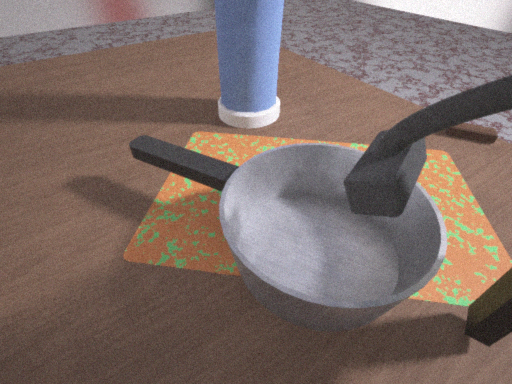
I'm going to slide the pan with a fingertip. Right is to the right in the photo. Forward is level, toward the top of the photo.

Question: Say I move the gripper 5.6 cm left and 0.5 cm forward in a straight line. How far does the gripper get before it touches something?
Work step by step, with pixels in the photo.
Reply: Path of the gripper's tip: [478, 325] to [391, 318]
Height above the table: 0.7 cm to 0.7 cm
After 3.7 cm, a finger hits the pan at [442, 257].
Answer: About 3.7 cm
